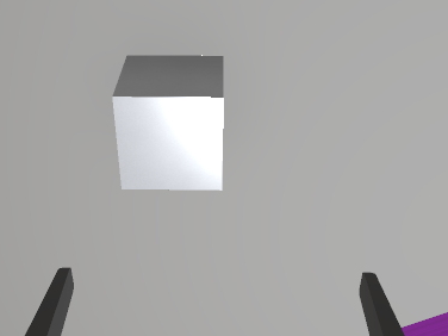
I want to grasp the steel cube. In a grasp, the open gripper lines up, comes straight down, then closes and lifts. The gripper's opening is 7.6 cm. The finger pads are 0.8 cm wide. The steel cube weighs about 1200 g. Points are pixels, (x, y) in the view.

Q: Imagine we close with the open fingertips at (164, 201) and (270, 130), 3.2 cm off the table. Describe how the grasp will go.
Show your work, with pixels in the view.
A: Way in: clear.
The fingers overlap it by 2.2 cm from their tips.
They meet a corner or a slope.
That's too steep for friction to hold.
Answer: It slips out as the fingers close.
